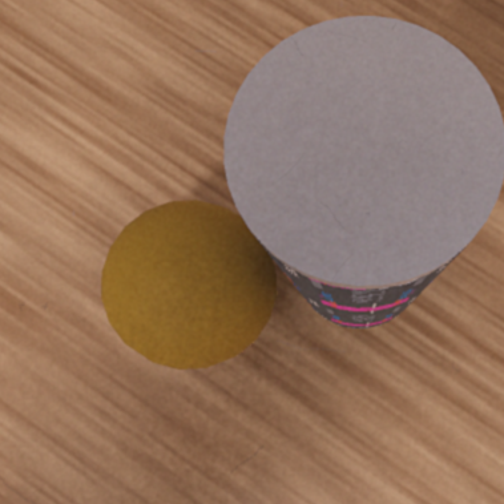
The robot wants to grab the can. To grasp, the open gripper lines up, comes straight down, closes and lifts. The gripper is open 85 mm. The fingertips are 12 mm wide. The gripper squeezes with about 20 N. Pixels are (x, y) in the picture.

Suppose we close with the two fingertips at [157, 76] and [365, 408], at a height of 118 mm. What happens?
A finger catches its edge, and pushes it aside.
